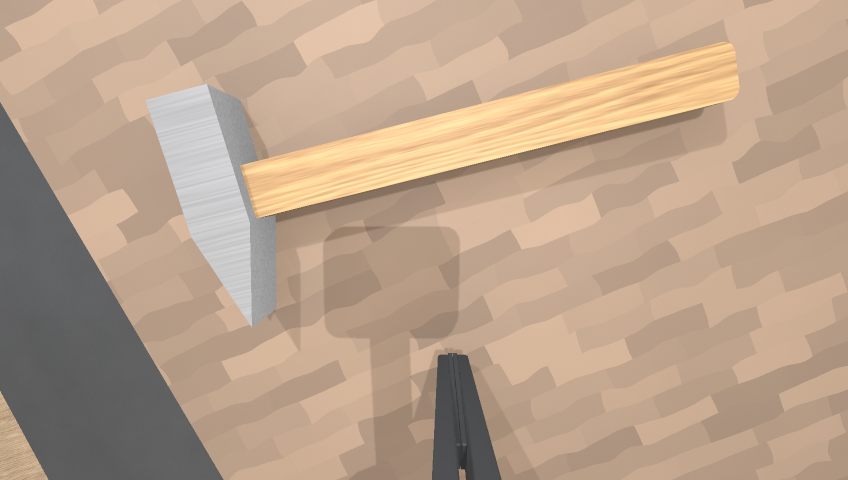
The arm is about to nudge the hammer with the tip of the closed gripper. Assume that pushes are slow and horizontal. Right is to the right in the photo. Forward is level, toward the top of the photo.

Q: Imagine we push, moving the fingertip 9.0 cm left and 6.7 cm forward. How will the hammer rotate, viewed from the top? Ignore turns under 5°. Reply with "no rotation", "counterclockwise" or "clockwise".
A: clockwise

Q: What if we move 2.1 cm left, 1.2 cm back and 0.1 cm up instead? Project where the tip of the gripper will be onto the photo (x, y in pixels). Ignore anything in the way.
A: [399, 392]

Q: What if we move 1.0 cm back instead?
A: [451, 385]

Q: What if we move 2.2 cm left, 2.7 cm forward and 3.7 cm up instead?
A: [385, 334]
